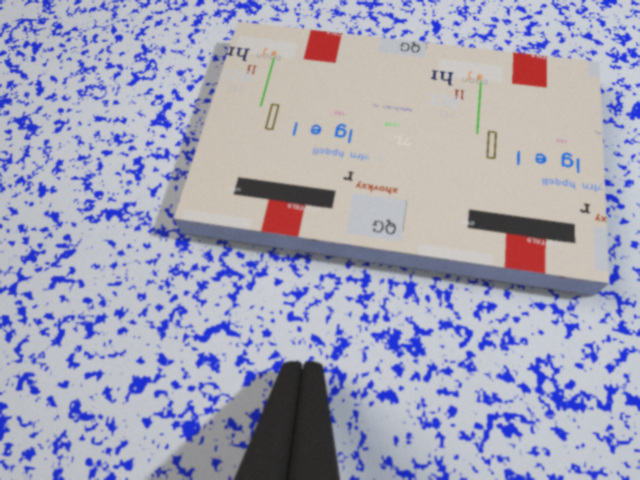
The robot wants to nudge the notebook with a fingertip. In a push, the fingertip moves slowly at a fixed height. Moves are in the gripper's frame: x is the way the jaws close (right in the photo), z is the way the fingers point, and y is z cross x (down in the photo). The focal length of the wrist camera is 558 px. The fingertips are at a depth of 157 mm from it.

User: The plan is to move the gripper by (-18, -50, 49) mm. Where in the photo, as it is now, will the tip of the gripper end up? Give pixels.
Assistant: (259, 159)

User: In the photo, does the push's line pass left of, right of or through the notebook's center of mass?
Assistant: Left of it

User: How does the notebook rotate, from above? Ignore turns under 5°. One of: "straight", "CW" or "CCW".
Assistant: CW
